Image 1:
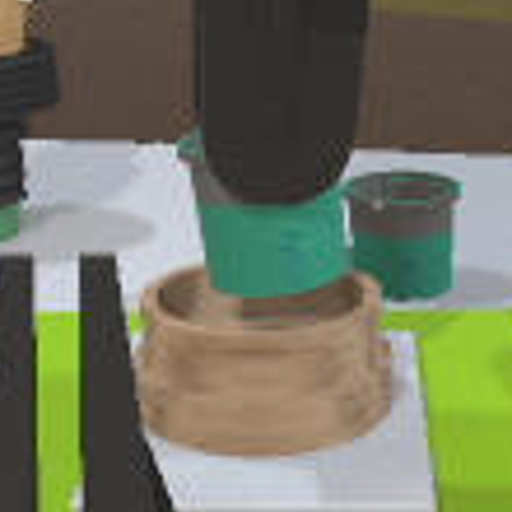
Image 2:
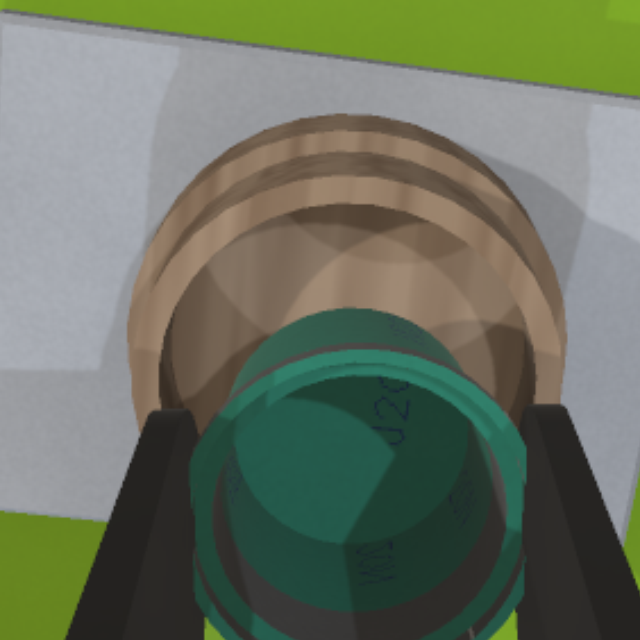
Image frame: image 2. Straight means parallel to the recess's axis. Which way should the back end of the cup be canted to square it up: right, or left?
It should be canted left.
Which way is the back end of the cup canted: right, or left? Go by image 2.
It's canted right.
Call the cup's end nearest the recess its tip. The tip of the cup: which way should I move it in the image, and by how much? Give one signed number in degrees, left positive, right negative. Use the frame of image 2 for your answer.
-2°
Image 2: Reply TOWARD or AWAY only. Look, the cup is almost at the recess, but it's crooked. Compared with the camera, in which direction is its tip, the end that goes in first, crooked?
AWAY
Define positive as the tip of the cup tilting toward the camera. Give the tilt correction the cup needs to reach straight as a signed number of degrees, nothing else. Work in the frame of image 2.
6
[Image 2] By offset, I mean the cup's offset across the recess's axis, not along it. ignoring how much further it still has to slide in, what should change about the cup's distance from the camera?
make it closer
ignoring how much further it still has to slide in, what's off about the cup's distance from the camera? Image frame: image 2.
it's too far
